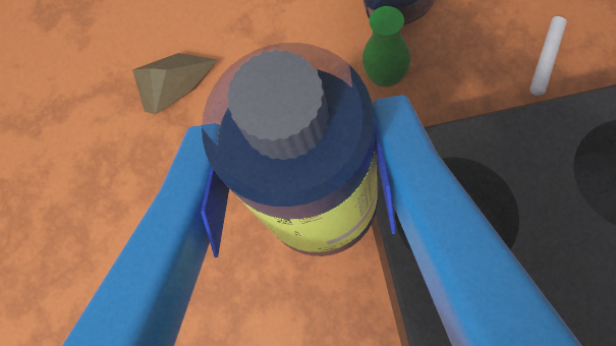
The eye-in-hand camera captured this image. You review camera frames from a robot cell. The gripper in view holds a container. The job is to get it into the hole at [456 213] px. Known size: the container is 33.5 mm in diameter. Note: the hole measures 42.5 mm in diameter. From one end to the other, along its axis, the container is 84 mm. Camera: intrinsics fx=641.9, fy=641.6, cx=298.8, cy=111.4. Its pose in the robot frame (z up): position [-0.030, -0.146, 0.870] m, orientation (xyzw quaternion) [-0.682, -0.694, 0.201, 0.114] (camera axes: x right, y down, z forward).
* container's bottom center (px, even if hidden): [320, 199]
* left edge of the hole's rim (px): [395, 209]
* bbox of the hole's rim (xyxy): [395, 157, 519, 274]
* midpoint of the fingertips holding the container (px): [299, 131]
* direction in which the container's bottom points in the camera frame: [0.12, 0.34, 0.93]
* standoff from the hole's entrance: 41.5 mm
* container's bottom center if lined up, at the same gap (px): [470, 172]
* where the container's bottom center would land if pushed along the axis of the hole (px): [330, 236]
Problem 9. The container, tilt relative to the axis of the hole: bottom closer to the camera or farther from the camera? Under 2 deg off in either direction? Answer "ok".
farther
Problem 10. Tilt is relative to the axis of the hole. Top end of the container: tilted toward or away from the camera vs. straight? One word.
toward
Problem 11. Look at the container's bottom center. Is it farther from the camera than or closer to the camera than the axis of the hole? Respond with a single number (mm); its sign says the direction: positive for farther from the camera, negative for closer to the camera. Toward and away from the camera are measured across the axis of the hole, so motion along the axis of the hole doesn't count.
-11.6
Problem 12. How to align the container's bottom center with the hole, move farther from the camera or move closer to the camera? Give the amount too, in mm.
11.6 mm farther
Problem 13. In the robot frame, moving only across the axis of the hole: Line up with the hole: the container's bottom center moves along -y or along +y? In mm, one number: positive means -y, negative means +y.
-43.7
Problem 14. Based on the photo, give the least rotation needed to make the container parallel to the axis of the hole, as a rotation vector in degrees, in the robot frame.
[0, -6, 0]
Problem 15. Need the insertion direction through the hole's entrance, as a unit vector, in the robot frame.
[0.00, 0.00, -1.00]
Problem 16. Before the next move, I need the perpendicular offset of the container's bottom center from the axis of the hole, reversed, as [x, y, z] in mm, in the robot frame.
[-8.6, 43.7, 0.0]
